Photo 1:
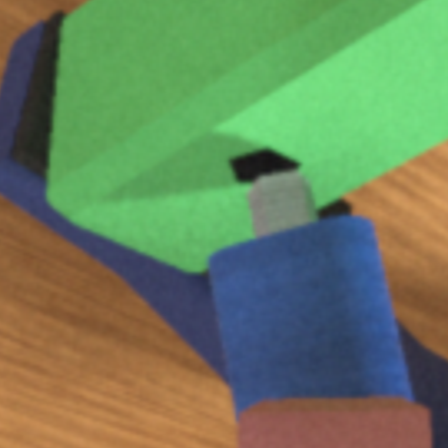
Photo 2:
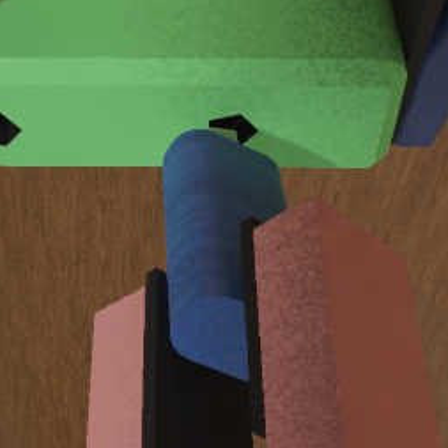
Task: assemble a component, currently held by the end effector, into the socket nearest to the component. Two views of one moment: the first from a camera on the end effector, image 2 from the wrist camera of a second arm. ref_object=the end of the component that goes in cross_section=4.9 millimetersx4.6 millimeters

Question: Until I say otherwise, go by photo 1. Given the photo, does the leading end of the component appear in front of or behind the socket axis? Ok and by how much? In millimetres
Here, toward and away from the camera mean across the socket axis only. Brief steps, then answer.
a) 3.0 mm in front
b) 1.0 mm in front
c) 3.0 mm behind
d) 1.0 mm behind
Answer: Photo 1: leading end at (278, 182), socket at (264, 167)
Photo 2: leading end at (217, 144), socket at (231, 131)
Let g be the gap along the axis, d the offset away from photo 1's camera, and s the offset to the right in photo 1
s ≈ 1.1 mm
In photo 1 it looks 1.1 mm out along the axis: 0.85 g + 0.53 d = 1.1
In photo 2 it looks 1.3 mm out along the axis: 0.77 g - 0.4 d - 0.51 s = 1.3
Solving: g = 1.9 mm, d = -1.0 mm
Answer: b
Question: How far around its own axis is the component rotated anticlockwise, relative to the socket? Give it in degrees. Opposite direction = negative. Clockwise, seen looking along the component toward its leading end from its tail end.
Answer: -29
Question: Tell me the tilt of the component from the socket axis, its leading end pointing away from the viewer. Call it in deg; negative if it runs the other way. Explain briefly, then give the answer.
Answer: If it were straight, the component would be seen about 59° from end-on
It's seen about 72° from end-on
Its tail end leans 72 - 59 = 13° away from the viewer, so its leading end points toward the viewer
Answer: -13
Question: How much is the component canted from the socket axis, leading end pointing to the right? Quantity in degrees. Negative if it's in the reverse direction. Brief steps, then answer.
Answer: Leading end at (278, 182)
10 mm back along its center line: (304, 311)
If it were straight, that would be at (278, 303)
The difference has a component of 26.1 px to the right
At about 13.99 px/mm, that's 26.1 / 13.99 = 1.9 mm
Its tail end leans asin(1.9 / 10) = 11° that way, so its leading end points to the left
Answer: -11
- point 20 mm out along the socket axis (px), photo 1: (263, 416)
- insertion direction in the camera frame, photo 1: [-0.02, -0.81, 0.59]
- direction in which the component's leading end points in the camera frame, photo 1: [-0.20, -0.90, 0.38]
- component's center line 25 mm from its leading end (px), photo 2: (239, 307)
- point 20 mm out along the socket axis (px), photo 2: (239, 292)
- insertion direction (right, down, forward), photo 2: [0.00, -0.72, 0.70]
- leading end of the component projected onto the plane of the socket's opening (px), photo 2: (217, 130)
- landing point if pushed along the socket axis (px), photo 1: (278, 160)
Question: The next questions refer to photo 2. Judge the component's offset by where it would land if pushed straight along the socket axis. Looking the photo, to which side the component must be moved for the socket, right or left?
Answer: Right
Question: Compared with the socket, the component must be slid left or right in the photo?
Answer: Right
